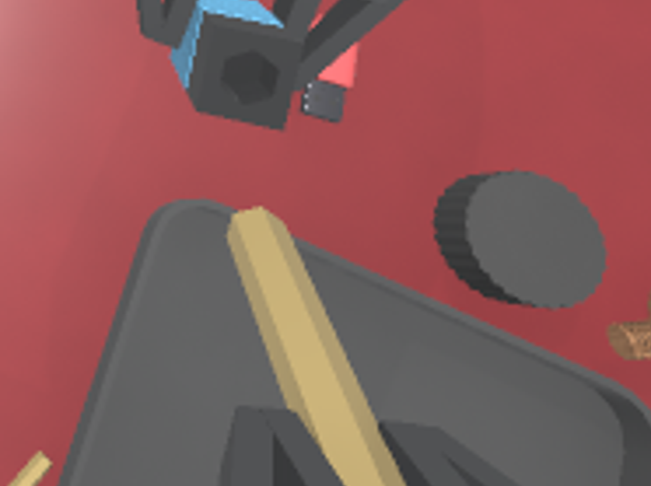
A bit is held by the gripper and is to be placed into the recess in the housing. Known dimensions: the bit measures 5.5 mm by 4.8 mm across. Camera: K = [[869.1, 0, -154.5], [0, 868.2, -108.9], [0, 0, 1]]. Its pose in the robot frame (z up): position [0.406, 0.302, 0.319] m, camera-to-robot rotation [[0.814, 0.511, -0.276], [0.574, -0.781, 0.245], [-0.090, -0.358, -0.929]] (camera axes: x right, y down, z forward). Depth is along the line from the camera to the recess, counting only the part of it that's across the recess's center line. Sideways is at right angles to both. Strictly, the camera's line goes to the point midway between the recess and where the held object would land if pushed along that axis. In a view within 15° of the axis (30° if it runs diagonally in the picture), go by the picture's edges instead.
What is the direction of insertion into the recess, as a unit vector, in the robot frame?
[-0.12, 0.43, -0.89]

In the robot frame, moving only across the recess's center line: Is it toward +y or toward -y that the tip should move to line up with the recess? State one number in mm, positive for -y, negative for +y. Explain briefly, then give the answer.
Move to the right ≈ 7.3 mm, along [0.49, 0.81, 0.33]
Move away from the viewer ≈ -9.6 mm, along [0.86, -0.40, -0.31]
y: 7.3 × 0.81 + -9.6 × -0.4 = 9.8 mm
=> -9.8

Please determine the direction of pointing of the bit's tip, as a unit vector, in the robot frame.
[-0.27, 0.56, -0.79]

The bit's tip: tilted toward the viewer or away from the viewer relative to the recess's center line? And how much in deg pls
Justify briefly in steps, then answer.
If it were straight, the bit would be seen about 26° from end-on
It's seen about 39° from end-on
Its back end leans 39 - 26 = 13° away from the viewer, so its tip points toward the viewer
=> Toward, 13 degrees

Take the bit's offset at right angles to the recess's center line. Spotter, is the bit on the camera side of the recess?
No

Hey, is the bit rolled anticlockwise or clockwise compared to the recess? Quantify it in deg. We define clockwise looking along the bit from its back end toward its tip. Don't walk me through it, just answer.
Anticlockwise, 2 degrees
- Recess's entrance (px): (249, 77)
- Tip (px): (254, 227)
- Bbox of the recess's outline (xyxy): [220, 50, 278, 104]
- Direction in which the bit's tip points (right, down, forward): [0.17, -0.29, 0.94]
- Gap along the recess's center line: 11.2 mm
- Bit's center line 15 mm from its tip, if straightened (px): (294, 310)
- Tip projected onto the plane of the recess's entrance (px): (232, 182)
